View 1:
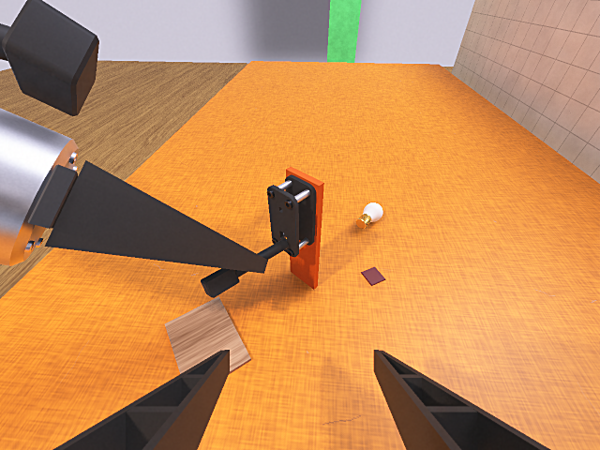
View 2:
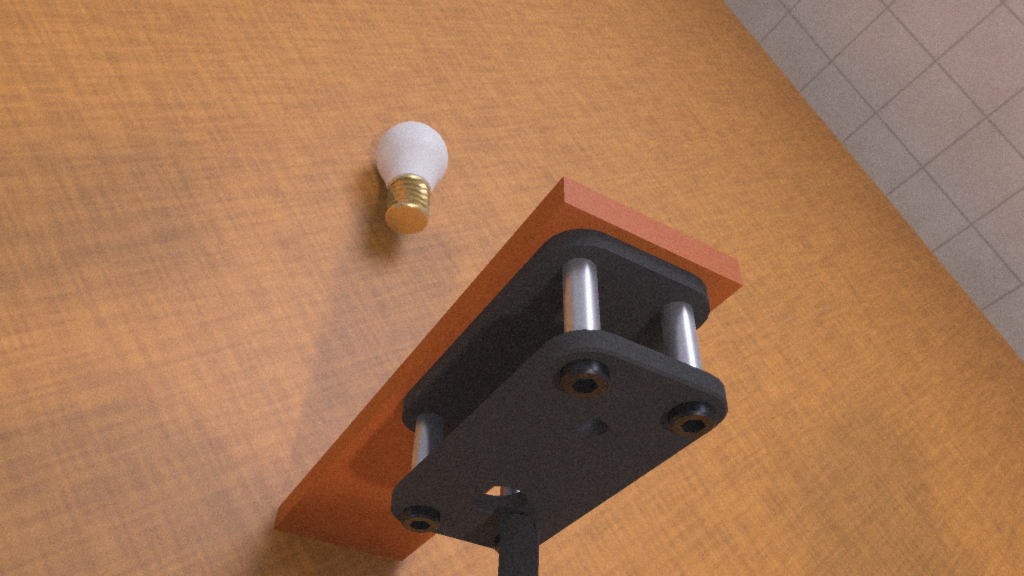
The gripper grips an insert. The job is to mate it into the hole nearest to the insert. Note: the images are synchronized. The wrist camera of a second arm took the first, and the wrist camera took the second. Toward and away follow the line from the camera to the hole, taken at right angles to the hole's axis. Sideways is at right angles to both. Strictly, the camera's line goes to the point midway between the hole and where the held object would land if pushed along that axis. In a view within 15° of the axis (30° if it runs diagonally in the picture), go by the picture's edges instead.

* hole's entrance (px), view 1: (282, 236)
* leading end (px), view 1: (285, 243)
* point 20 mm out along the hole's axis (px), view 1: (263, 249)
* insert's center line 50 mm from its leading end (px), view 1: (229, 275)
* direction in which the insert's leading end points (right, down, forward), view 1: [0.73, -0.41, 0.55]
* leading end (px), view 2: (515, 524)
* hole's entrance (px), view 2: (498, 500)
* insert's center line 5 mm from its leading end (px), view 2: (514, 552)
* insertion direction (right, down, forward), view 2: [0.02, -0.75, 0.66]
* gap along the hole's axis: 1.5 mm
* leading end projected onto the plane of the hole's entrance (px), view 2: (515, 516)
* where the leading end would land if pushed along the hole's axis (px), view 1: (287, 242)

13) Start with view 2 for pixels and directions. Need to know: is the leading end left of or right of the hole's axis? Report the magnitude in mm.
right, 2.9 mm

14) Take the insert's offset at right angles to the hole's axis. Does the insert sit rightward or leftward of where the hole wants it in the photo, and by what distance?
Rightward, 2.9 mm

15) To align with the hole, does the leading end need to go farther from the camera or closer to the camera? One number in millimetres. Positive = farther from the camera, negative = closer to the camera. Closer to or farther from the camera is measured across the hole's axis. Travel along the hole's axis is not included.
-5.4

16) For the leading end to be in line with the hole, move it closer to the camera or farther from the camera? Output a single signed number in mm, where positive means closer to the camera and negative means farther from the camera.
5.4

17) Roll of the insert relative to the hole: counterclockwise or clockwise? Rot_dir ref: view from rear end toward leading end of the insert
counterclockwise

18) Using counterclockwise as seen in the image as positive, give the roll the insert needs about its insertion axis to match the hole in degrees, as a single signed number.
-31

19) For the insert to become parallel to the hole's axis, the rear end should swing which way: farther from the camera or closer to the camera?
farther

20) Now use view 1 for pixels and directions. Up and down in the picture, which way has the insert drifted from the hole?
Down

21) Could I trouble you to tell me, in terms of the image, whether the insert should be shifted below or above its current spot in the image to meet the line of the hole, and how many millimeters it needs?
Above, 6.1 mm
